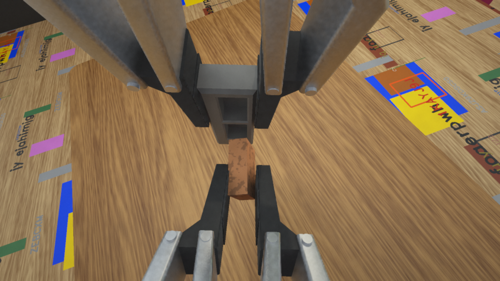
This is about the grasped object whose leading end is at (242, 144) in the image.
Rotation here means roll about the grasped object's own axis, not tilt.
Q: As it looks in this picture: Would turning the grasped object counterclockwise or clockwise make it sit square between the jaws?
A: Clockwise
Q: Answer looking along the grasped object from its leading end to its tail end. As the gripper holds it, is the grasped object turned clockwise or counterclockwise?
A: Clockwise
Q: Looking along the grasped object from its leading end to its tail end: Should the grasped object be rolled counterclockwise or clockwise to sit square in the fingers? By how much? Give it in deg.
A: 14.9° counterclockwise
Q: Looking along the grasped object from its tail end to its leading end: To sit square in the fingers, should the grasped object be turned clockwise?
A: Yes
